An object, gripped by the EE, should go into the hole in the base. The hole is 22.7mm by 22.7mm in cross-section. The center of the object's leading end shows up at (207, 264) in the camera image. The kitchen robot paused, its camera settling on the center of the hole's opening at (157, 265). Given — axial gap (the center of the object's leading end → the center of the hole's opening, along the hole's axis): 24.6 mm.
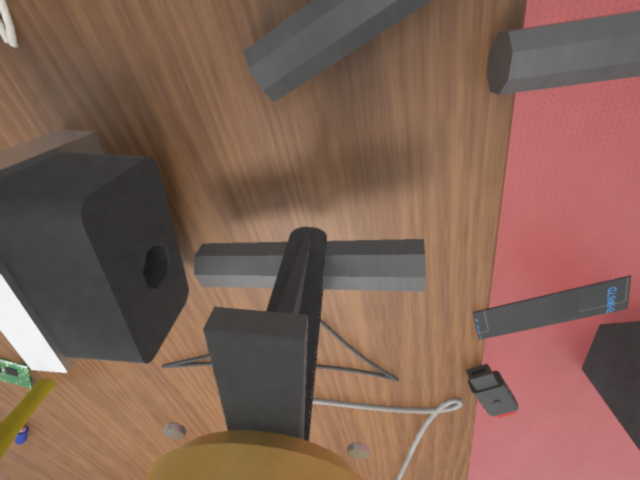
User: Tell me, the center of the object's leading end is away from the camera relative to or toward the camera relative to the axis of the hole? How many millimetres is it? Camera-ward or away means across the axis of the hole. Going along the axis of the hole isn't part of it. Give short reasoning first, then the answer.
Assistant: Tip at (207, 264), hole at (157, 265)
Gap along the axis ≈ 24.6 mm
Pushed straight in, it lands at (162, 261)
Its miss has a component of 3.8 px away from the camera
Scale that way ≈ 0.99 px/mm
Offset = 3.8 / 0.99 = 3.8 mm
=> away, 3.8 mm
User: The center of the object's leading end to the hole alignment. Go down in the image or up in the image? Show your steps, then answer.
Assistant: Tip at (207, 264), hole at (157, 265)
Gap along the axis ≈ 24.6 mm
Pushed straight in, it lands at (162, 261)
Its miss has a component of 5.0 px up in the image
Scale that way ≈ 1.9 px/mm
Offset = 5.0 / 1.9 = 2.6 mm
=> down
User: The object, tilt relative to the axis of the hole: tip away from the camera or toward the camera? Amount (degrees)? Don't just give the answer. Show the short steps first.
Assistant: If it were straight, the object would be seen about 69° from end-on
It's seen about 55° from end-on
Its back end leans 69 - 55 = 14° toward the camera, so its tip points away from the camera
=> away, 14°
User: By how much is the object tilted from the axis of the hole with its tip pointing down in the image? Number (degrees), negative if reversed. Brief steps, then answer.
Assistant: Tip at (207, 264)
50 mm back along its center line: (296, 264)
If it were straight, that would be at (301, 271)
The difference has a component of 5.8 px up in the image
At about 1.97 px/mm, that's 5.8 / 1.97 = 2.9 mm
Its back end leans asin(2.9 / 50) = 3° that way, so its tip points down in the image
=> 3
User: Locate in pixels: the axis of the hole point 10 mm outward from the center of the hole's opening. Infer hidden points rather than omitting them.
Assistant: (176, 267)
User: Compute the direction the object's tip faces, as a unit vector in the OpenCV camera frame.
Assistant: [-0.96, 0.02, 0.27]
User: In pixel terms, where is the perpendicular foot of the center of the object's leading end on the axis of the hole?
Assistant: (204, 269)
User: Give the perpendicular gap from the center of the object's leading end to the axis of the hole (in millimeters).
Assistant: 4.7 mm
